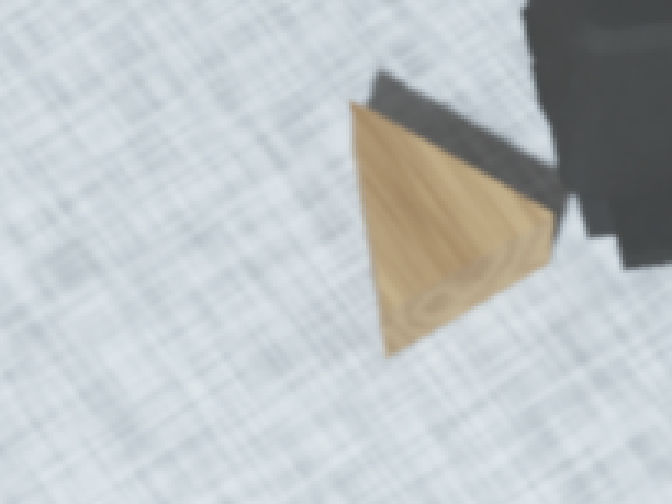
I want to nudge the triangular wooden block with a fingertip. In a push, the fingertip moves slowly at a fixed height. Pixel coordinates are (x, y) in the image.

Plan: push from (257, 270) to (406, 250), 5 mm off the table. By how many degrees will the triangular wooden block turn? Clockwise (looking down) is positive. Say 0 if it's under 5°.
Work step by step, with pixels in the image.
In the image, it goes mostly right.
The center of mass is at (428, 232). Projected to the push's height, it's at (428, 247).
The push's line passes through the center of mass.
Pushing right, through the center of mass, slides it with almost no turn.
Answer: 0
